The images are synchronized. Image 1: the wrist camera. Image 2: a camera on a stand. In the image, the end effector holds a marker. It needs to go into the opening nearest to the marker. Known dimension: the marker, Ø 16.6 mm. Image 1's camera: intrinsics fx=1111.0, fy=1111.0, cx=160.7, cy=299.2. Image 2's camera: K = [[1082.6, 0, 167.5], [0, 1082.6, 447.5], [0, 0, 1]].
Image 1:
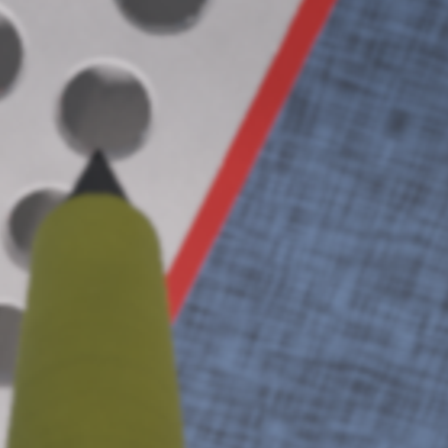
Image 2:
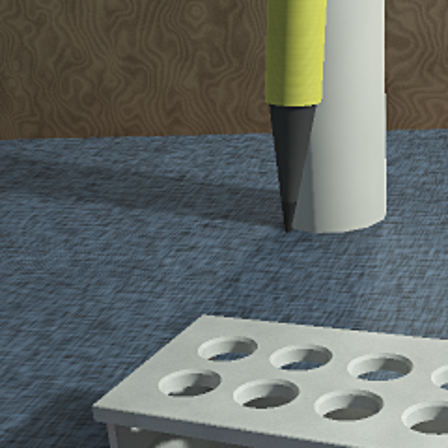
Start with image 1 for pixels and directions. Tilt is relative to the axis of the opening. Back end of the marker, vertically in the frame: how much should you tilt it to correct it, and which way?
6°, up
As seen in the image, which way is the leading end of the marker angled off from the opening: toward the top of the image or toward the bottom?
top
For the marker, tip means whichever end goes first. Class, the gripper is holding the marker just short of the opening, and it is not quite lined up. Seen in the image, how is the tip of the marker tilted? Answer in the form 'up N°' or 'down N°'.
up 6°
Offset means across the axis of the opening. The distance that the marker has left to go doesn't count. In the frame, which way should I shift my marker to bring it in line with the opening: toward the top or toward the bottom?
bottom
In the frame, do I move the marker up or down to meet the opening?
down
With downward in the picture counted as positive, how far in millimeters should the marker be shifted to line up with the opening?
+1.7 mm
